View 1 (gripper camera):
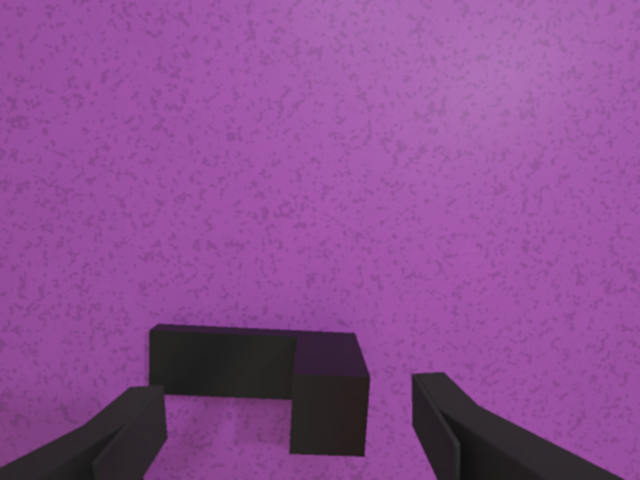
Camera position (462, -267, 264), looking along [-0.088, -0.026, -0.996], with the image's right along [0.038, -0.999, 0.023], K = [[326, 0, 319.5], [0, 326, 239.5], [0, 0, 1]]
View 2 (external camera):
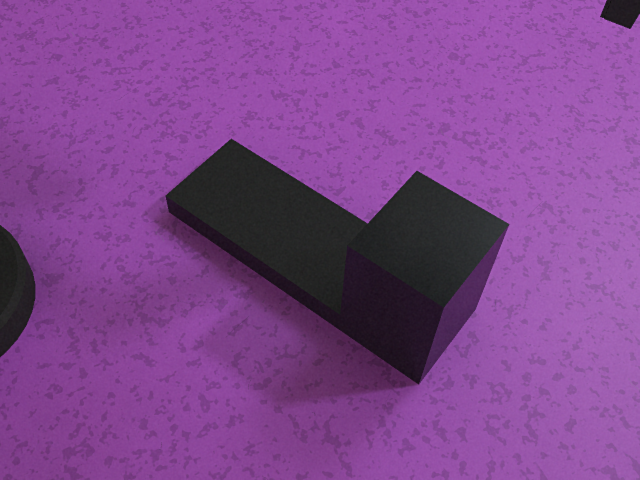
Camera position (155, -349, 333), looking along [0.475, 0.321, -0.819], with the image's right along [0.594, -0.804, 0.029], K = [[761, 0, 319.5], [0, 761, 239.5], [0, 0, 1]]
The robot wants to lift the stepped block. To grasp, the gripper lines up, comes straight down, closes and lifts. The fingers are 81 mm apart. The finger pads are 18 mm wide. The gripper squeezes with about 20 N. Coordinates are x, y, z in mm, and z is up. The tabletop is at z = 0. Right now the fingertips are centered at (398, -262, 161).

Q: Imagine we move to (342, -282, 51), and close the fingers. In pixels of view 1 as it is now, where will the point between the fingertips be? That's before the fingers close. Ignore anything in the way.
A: (327, 388)

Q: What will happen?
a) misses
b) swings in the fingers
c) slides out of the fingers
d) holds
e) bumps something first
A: d
